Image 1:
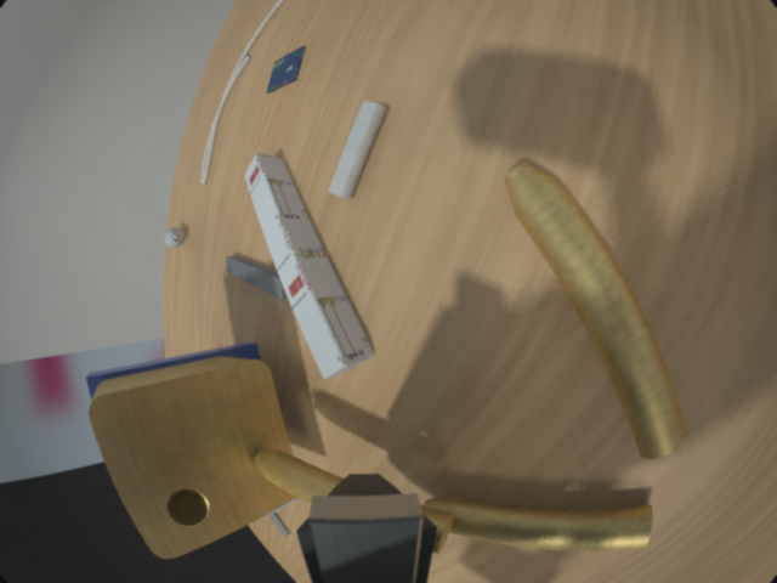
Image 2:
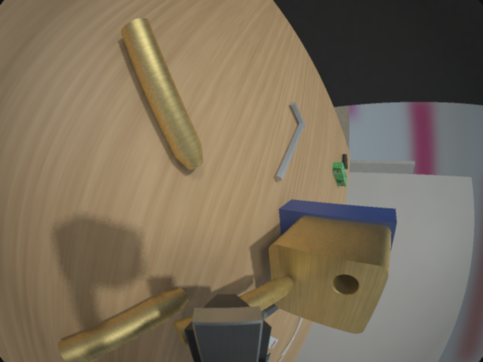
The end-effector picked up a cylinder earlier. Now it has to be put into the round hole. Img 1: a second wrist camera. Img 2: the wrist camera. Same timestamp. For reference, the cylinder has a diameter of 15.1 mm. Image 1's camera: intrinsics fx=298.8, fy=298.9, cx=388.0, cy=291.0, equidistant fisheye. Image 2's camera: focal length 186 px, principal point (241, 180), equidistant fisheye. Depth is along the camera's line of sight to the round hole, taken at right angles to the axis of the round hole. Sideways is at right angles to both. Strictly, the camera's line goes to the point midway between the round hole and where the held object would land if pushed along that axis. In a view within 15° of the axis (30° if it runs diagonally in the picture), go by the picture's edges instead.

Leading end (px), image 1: (262, 458)
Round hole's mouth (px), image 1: (188, 508)
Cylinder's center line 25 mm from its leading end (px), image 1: (304, 480)
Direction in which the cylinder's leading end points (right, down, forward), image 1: [-0.89, -0.04, 0.45]
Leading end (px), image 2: (288, 281)
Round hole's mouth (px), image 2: (345, 285)
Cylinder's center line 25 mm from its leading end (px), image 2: (263, 296)
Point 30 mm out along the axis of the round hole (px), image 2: (328, 322)
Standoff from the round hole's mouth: 2.5 mm
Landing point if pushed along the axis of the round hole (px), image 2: (289, 279)
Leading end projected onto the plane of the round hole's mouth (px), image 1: (260, 456)
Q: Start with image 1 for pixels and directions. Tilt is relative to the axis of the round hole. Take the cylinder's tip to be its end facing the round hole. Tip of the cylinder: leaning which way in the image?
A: Left
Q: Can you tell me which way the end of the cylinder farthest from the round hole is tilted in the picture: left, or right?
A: Right
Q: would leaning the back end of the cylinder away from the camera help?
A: no
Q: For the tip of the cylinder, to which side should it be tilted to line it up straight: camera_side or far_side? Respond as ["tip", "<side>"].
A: ["tip", "far_side"]
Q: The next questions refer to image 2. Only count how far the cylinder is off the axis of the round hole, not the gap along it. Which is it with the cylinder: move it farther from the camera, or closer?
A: Move it closer to the camera, 22.0 mm.
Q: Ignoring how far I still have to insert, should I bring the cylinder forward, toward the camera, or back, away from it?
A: I should bring it forward.
